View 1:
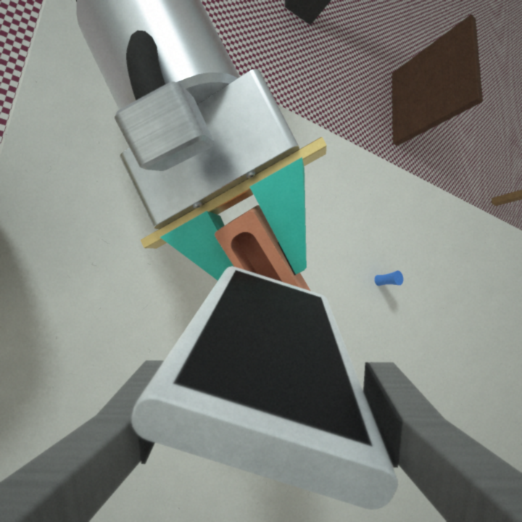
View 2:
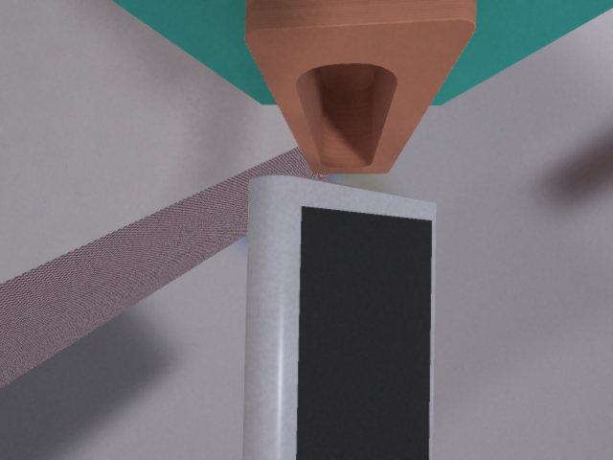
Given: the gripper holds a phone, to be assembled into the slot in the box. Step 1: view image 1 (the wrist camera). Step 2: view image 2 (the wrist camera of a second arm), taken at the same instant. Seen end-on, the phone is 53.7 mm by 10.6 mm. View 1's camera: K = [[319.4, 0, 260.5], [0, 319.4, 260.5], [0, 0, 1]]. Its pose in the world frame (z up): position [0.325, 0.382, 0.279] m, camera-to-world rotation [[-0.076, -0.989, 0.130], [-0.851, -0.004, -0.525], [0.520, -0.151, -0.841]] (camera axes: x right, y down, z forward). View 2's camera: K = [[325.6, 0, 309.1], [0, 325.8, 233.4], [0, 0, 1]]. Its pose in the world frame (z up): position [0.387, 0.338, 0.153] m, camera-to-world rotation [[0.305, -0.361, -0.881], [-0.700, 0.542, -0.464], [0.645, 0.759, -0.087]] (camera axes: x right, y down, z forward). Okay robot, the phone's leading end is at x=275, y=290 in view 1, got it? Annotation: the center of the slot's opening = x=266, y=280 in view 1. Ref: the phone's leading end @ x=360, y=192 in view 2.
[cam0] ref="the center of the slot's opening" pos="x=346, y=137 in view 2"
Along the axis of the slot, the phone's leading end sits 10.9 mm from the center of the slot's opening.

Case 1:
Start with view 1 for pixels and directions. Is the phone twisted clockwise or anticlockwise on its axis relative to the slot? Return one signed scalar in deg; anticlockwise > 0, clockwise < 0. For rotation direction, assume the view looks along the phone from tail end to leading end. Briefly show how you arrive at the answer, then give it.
Across its leading end, its midline runs from x=224, y=274 to x=325, y=306
Matched to the slot, that would run from x=247, y=245 to x=301, y=332
So it's rolled about 41° anticlockwise
So: 41

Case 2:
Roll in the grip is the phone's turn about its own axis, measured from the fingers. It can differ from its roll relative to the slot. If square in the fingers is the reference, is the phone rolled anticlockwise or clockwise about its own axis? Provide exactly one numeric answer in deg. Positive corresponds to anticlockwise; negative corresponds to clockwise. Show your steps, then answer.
Across its leading end, its midline runs from x=224, y=274 to x=325, y=306
Square in the fingers, that would run from x=222, y=289 to x=328, y=291
So it's rolled about 18° clockwise
So: -18

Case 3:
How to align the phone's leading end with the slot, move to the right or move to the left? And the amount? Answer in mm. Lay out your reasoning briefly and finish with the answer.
Leading end at x=275, y=290, slot at x=266, y=280
Gap along the axis ≈ 10.9 mm
Pushed straight in, it lands at x=275, y=283
Its miss has a component of 9.8 px to the right
Scale that way ≈ 1.88 px/mm
Offset = 9.8 / 1.88 = 5.2 mm
So: 5.2 mm left

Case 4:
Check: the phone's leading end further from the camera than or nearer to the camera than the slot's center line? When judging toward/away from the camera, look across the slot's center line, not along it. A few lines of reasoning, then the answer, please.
View 1: leading end at x=275, y=290, slot at x=266, y=280
View 2: leading end at x=360, y=192, slot at x=346, y=137
Let g be the gap along the axis, d the offset away from view 1's camera, and s the offset to the right in view 1
s ≈ 5.2 mm
In view 1 it looks 4.1 mm out along the axis: 0.29 g + 0.95 d - 0.05 s = 4.1
In view 2 it looks 11.6 mm out along the axis: 0.95 g + 0.24 d + 0.18 s = 11.6
Solving: g = 10.9 mm, d = 1.3 mm
So: Further
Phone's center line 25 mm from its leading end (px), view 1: x=273, y=309
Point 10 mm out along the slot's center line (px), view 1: x=265, y=286
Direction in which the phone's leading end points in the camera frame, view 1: [0.07, -0.23, 0.97]
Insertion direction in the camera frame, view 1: [0.07, -0.23, 0.97]
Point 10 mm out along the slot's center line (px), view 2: x=345, y=185
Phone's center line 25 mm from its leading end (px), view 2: x=358, y=307
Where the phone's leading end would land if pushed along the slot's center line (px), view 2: x=361, y=143

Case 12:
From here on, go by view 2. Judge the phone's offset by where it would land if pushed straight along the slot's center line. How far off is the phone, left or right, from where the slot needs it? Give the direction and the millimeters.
3.3 mm right
